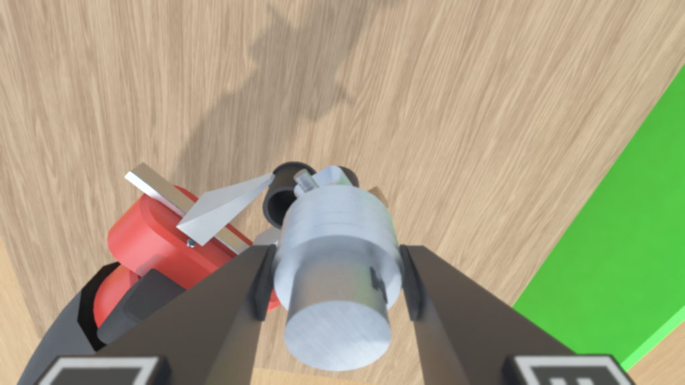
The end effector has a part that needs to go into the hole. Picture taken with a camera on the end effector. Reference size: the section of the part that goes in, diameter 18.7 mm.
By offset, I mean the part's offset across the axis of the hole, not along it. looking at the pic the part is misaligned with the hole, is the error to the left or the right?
to the right
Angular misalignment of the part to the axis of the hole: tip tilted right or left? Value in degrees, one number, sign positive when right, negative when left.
0
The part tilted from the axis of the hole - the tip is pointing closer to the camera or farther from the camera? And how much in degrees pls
0°
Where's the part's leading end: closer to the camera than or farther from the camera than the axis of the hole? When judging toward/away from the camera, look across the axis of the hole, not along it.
Closer
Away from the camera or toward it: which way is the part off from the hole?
toward
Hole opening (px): [289, 209]
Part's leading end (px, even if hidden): [338, 184]
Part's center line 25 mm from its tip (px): [338, 213]
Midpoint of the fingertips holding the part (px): [338, 254]
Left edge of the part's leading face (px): [319, 181]
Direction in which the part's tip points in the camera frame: [-0.01, -0.48, 0.87]
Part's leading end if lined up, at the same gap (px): [289, 210]
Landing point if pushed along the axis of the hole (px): [338, 183]
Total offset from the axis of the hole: 27 mm
